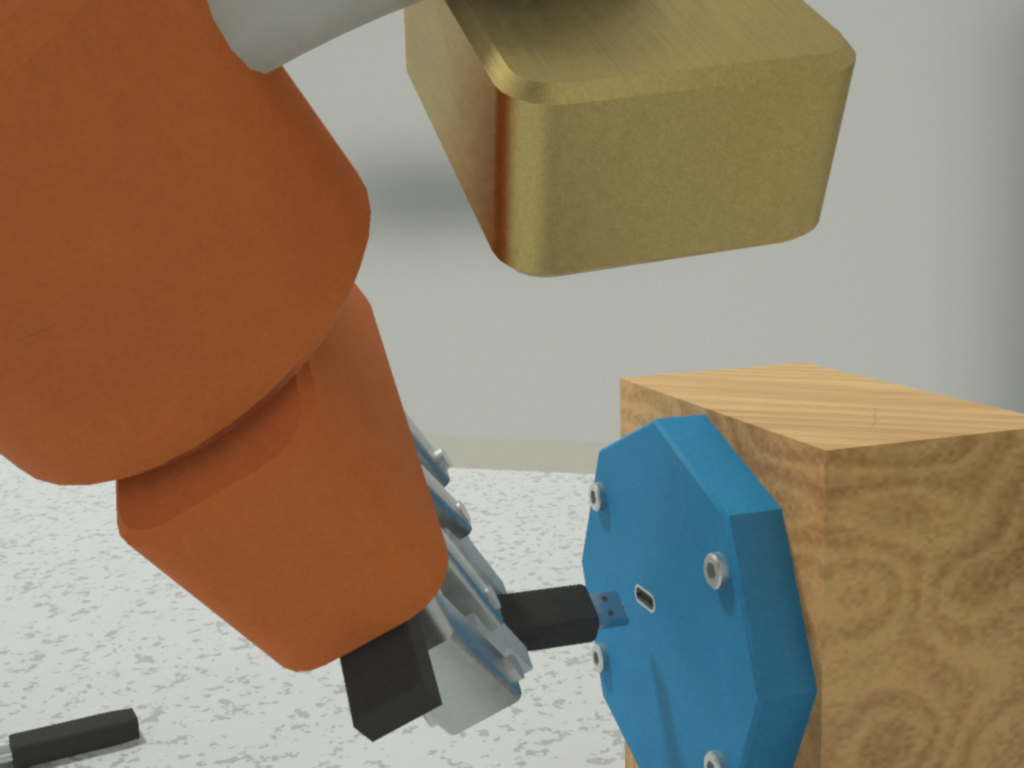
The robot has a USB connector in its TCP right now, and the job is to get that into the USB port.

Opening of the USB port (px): x=644, y=598
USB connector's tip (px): x=621, y=607
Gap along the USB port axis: 5 mm
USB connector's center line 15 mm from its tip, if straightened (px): x=551, y=618
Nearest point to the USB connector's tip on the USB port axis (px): x=622, y=601
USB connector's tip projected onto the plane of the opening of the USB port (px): x=644, y=604
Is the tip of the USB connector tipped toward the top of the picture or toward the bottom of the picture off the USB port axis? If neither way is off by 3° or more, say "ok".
ok
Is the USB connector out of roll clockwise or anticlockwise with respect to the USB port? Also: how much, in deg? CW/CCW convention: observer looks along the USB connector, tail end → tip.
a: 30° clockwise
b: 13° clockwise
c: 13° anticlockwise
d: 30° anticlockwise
a
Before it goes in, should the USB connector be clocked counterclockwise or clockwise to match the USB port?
counterclockwise
